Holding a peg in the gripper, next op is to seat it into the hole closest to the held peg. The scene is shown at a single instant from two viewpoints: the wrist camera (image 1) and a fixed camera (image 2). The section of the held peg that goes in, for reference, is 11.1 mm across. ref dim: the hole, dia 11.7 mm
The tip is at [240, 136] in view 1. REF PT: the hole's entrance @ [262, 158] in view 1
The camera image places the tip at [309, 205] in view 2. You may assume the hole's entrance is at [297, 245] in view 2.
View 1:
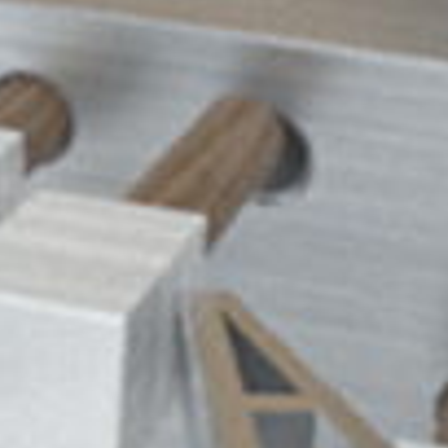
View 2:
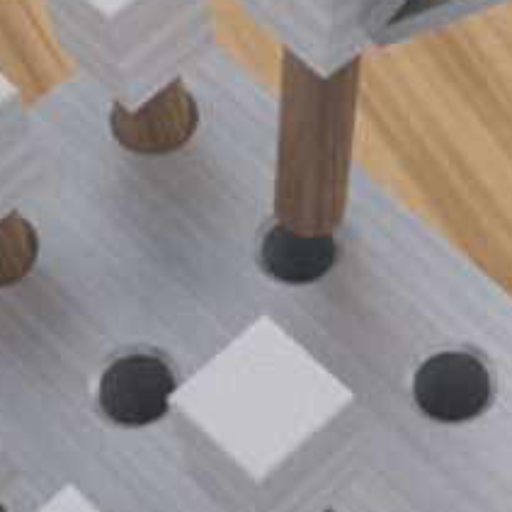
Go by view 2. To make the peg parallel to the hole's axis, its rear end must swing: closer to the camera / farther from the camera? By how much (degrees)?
Closer, 2.6°

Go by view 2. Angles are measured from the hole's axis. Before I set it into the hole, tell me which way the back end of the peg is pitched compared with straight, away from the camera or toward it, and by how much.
Away from the camera by 2.6°

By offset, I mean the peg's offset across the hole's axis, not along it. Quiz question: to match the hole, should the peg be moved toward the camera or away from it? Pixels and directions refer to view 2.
Toward it

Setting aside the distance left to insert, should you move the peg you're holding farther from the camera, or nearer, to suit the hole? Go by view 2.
Nearer

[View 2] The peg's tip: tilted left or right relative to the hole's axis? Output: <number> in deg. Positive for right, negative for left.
-7.0
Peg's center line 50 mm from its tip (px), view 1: [114, 285]
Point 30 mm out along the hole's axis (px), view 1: [189, 267]
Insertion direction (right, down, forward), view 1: [0.39, -0.36, 0.85]
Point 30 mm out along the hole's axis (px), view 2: [282, 144]
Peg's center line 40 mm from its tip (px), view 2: [322, 48]
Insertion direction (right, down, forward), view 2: [0.02, 0.50, 0.86]
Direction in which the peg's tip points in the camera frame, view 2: [-0.09, 0.55, 0.83]
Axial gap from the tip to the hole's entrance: 4.2 mm
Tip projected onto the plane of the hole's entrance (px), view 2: [311, 219]
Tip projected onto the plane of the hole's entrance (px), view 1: [250, 123]

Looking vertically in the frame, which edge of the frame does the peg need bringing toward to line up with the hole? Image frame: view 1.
The bottom edge

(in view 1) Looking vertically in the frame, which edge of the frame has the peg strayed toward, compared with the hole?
The top edge

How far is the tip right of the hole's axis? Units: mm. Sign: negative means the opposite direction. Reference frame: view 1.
-1.9
